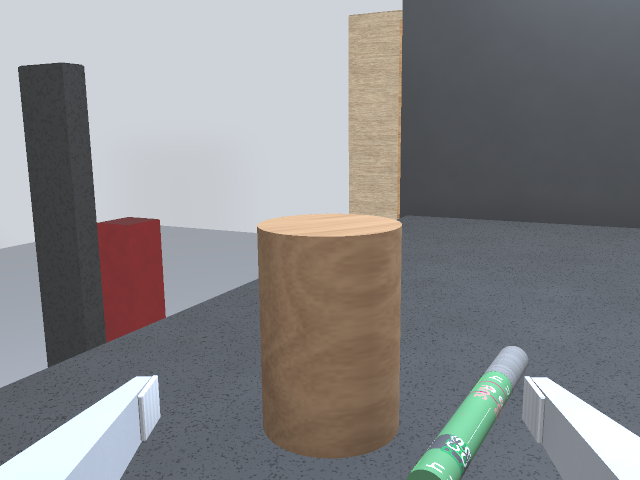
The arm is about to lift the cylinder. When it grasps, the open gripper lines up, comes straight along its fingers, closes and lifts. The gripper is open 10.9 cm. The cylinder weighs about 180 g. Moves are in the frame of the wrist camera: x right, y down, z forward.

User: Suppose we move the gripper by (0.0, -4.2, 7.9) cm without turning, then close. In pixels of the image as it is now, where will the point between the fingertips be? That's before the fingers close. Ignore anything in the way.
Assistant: (333, 250)

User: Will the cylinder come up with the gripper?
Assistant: Yes
